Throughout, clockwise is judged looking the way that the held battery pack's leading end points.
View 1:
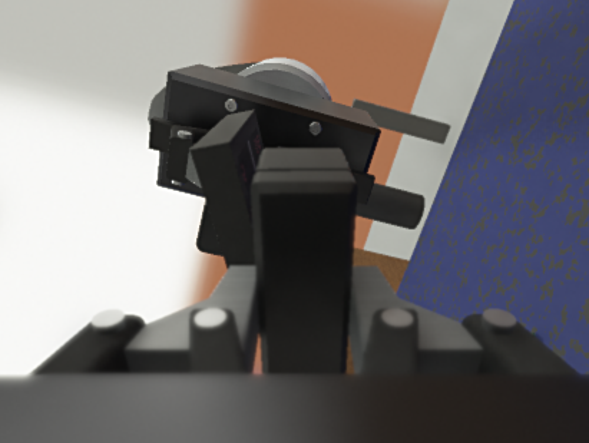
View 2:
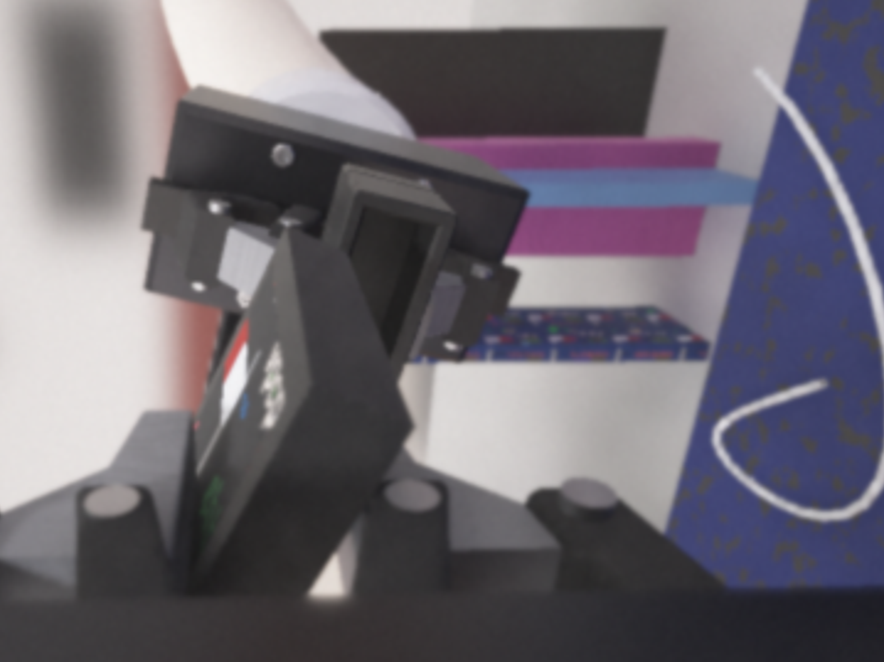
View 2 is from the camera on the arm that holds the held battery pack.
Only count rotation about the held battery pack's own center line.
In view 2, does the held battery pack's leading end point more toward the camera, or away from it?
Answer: Away
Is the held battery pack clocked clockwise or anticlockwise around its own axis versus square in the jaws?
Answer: Clockwise
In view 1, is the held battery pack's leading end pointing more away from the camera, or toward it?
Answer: Toward
